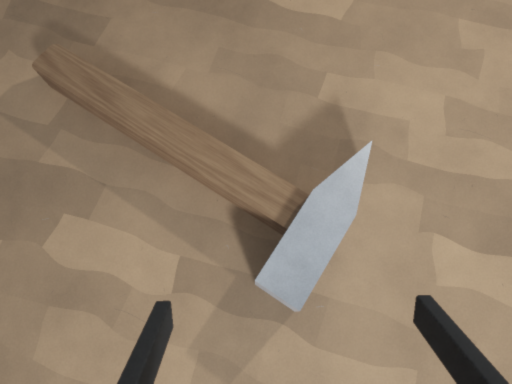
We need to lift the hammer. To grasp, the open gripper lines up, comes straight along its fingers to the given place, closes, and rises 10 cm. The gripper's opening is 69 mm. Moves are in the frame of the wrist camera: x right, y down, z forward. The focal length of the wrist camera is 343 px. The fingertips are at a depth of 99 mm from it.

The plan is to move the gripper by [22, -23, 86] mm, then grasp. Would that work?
No.

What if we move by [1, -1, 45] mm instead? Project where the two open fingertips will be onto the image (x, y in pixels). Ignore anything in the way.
[201, 272] and [366, 268]

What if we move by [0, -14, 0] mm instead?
[172, 265] and [413, 259]
